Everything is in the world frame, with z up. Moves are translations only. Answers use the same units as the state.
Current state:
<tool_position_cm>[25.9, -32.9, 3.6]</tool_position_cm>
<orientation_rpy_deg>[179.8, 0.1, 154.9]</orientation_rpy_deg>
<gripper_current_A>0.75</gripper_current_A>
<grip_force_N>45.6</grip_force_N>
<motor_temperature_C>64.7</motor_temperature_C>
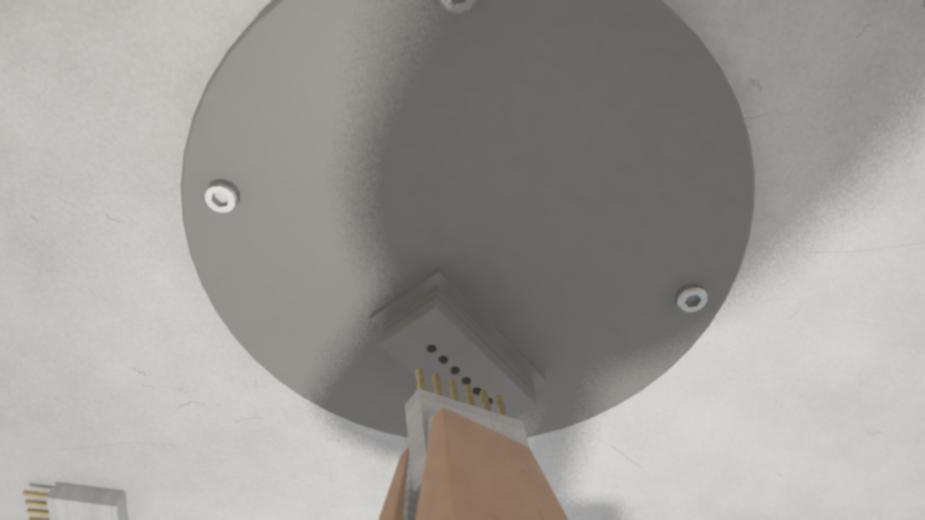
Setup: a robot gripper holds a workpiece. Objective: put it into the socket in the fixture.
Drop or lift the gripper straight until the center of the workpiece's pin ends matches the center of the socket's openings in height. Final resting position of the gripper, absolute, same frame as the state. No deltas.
[25.9, -32.9, 2.9]

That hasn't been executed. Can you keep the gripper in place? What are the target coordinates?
[25.9, -32.9, 3.6]
